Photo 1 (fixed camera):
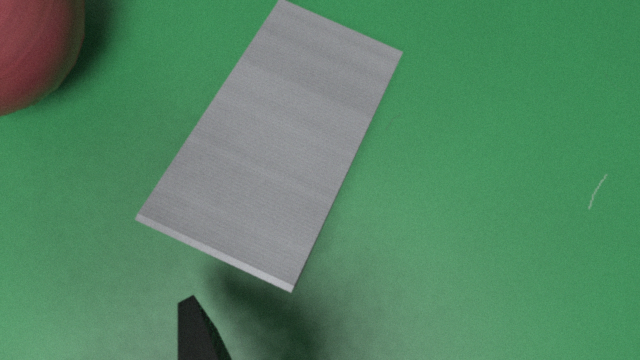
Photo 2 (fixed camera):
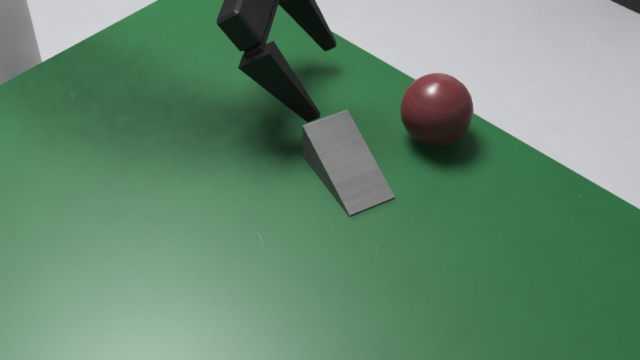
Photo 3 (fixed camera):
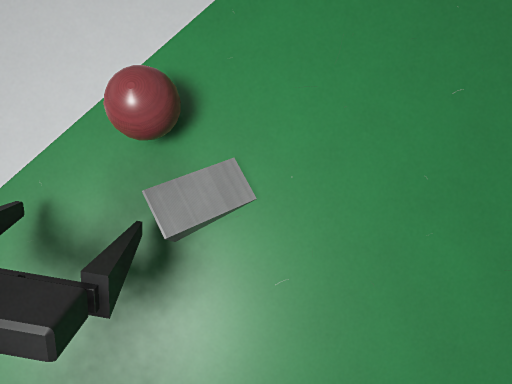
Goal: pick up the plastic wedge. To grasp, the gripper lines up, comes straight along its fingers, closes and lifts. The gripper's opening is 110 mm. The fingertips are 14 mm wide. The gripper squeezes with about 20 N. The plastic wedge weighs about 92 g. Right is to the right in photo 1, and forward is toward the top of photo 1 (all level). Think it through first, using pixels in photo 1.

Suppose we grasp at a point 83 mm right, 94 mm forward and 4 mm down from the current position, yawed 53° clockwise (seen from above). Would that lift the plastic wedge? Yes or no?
Open fingertips: [154, 37] and [454, 177]
Their height above the table: 20 mm
Way in: clear.
The fingers overlap it by 9 mm from their tips.
Width at the pads: 48 mm
Once gripped, the pads press on it head-on.
Weight: about 92 g
Center of mass: [269, 166]
The pads can hold that.
Answer: Yes
